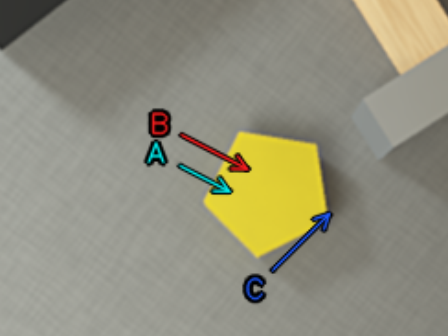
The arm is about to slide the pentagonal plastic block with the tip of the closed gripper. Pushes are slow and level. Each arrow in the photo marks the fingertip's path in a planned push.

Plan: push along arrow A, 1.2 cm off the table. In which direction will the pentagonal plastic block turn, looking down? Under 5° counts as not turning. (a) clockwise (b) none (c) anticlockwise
c
